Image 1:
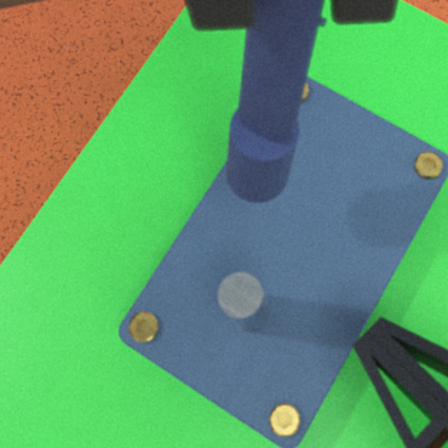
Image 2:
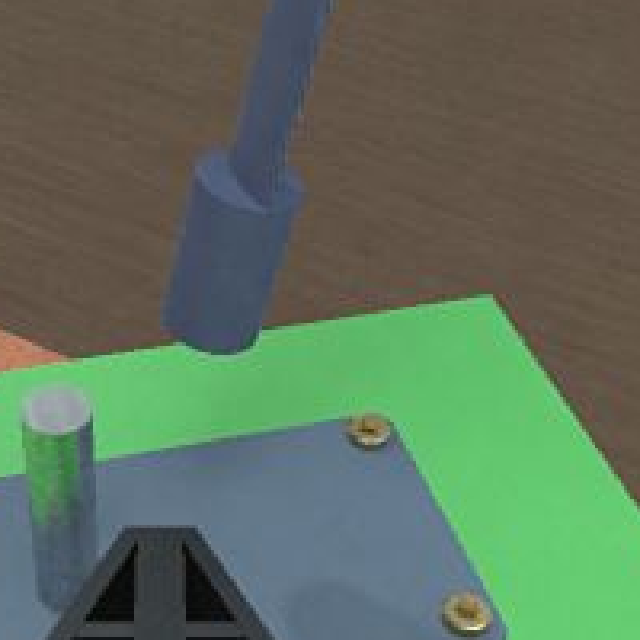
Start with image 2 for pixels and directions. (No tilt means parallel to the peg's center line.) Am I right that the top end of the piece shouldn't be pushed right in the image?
Yes

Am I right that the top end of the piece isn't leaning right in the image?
No

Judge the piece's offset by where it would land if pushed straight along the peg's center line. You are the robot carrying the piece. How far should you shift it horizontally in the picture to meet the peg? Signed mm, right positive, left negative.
-20 mm

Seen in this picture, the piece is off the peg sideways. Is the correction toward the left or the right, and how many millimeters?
Toward the left, 20 mm

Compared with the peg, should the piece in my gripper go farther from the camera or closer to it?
It should go closer to the camera.

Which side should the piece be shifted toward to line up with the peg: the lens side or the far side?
the lens side

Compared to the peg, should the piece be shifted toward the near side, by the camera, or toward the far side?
Toward the near side, 15 mm.
